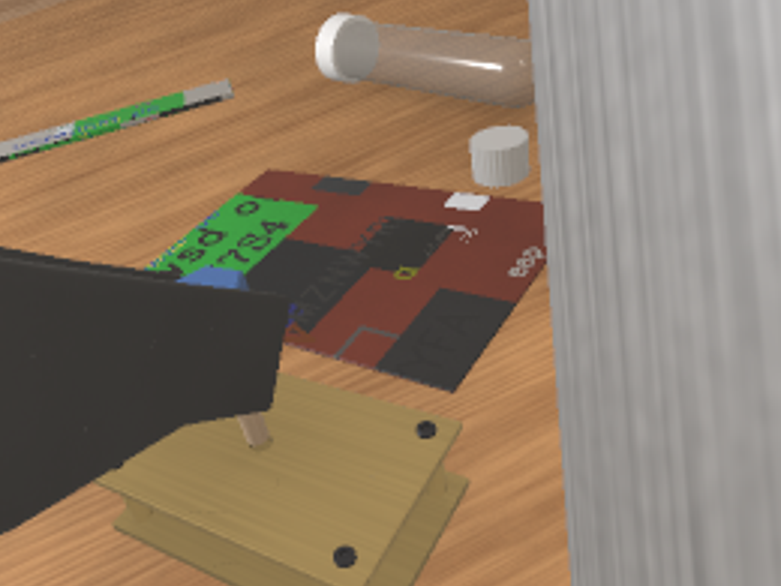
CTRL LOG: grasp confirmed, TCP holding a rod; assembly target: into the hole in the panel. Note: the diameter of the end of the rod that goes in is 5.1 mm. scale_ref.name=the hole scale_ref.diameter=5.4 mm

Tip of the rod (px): (258, 437)
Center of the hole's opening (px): (261, 442)
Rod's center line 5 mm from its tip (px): (251, 420)
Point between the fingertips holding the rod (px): (222, 340)
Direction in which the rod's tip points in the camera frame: [0.26, 0.78, 0.57]
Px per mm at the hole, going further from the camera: 3.2
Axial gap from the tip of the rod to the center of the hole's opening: 1.3 mm
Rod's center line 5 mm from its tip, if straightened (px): (252, 420)
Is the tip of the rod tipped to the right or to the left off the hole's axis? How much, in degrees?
2° right
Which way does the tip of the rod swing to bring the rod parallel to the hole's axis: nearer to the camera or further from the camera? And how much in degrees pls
Hard to tell from this view: somewhere between 27° nearer and 7° further. I'd look again from closer, or from another side.
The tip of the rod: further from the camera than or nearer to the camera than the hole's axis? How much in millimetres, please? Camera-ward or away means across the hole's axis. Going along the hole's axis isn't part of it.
0.6 mm further
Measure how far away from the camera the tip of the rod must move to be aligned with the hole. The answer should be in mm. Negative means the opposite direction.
-0.6
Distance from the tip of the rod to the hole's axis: 0.6 mm
